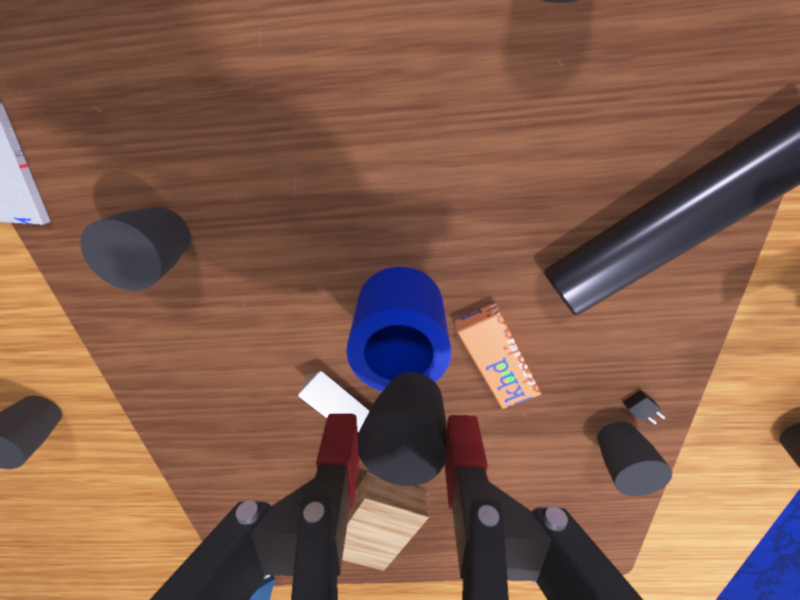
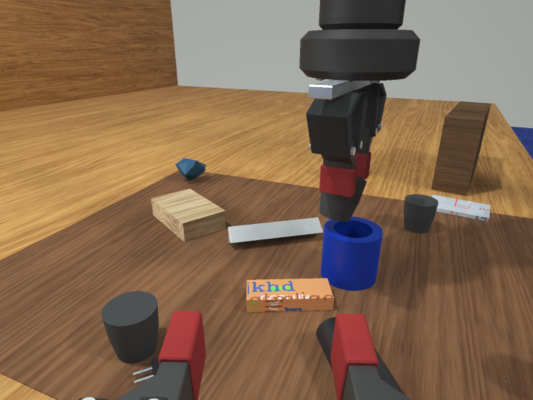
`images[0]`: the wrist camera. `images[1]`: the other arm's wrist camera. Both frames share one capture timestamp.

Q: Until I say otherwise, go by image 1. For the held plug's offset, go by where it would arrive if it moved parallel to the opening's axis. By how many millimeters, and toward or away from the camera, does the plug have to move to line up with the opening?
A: 12.1 mm toward the camera.
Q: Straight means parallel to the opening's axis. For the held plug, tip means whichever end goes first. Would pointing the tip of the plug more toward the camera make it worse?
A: No
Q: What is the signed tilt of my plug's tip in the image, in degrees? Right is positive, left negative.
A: 10°
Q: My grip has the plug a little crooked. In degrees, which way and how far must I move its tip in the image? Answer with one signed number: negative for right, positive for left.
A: 10°
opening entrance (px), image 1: (398, 354)
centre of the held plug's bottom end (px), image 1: (413, 397)
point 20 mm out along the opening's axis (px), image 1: (397, 391)
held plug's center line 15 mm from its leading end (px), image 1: (407, 422)
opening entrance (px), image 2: (352, 228)
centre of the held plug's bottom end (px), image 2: (334, 215)
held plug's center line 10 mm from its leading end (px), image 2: (338, 201)
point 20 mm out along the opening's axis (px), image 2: (355, 201)
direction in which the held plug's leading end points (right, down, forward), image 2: [-0.21, 0.93, 0.31]
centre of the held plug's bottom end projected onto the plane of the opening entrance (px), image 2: (333, 228)
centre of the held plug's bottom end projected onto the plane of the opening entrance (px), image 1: (413, 379)
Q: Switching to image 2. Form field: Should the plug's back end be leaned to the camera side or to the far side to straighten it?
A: The back end should be leaned 7° to the camera side.
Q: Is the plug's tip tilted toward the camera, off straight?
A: Yes.
